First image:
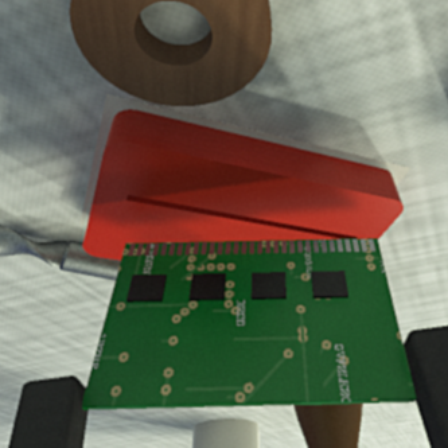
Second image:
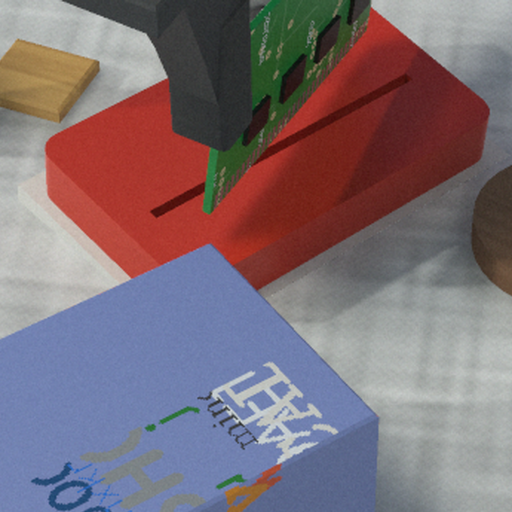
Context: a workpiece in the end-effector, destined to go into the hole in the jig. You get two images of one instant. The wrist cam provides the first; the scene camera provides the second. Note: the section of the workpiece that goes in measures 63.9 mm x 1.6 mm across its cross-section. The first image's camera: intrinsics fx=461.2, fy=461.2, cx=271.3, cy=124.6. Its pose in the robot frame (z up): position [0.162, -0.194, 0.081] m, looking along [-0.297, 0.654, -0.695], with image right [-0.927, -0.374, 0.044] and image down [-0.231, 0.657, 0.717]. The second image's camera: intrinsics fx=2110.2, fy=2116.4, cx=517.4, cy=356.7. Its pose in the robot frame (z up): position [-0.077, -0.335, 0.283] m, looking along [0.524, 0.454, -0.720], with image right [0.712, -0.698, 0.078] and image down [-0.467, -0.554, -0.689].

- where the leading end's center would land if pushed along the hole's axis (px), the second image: [286, 143]
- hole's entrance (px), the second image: [286, 142]
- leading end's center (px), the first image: [252, 242]
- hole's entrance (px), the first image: [250, 219]
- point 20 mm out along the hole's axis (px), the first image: [253, 289]

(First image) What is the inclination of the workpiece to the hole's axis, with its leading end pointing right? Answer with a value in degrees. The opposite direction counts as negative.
+3

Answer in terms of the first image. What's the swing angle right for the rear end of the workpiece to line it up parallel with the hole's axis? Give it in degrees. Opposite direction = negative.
+3
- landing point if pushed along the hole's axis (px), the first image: [251, 219]
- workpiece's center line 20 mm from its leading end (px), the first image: [250, 316]

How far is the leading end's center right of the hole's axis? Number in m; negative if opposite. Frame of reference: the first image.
+0.0002
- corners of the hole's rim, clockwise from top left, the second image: [151, 209], [403, 74], [410, 80], [158, 216]

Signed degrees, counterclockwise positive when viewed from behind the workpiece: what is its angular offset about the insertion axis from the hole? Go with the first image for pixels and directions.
+22

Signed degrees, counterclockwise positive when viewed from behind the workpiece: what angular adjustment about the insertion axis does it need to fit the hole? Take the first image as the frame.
-22

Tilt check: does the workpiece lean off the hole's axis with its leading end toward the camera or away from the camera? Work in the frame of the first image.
away

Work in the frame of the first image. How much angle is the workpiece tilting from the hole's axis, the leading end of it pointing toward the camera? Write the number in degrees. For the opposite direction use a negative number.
-2
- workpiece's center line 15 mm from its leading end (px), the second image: [297, 57]
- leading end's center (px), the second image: [288, 117]
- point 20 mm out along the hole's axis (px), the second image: [292, 65]

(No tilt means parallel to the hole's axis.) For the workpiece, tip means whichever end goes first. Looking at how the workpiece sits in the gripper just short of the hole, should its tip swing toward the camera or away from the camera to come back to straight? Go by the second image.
Its tip should swing 2° away from the camera.
